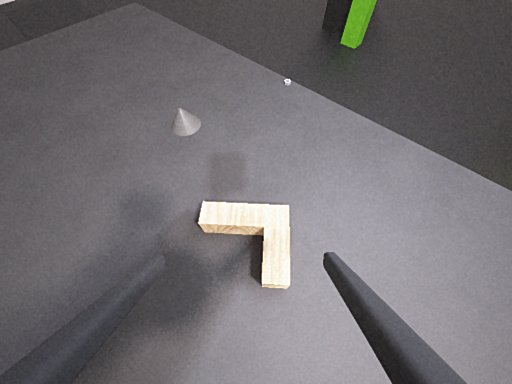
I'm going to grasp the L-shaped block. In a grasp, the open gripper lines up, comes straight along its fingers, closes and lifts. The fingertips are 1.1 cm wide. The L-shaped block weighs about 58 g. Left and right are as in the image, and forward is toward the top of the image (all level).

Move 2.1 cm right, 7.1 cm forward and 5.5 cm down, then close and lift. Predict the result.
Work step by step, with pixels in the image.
Open fingertips: (224, 199) and (319, 197)
Their height above the table: 4.5 cm
Way in: clear.
Between the pads: nothing. They close 2.3 cm to the side of it.
Answer: The fingers miss it, and close on air.
